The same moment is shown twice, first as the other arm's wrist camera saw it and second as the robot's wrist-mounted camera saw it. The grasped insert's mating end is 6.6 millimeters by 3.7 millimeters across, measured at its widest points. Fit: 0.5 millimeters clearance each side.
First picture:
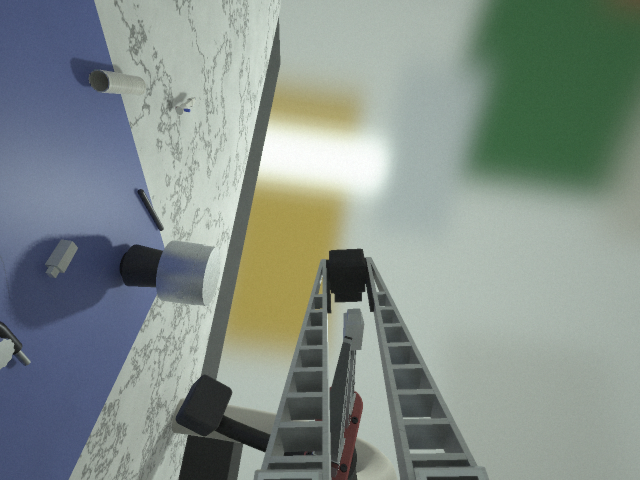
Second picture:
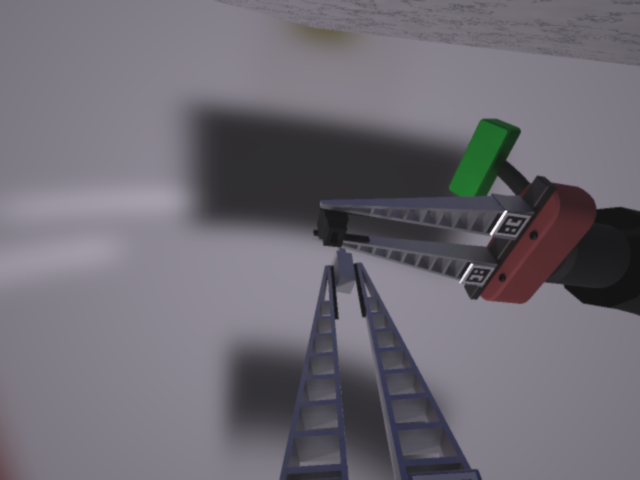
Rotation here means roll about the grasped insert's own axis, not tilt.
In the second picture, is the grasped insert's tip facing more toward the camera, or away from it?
Away
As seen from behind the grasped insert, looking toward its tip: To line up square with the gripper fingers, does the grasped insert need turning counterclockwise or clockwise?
Counterclockwise
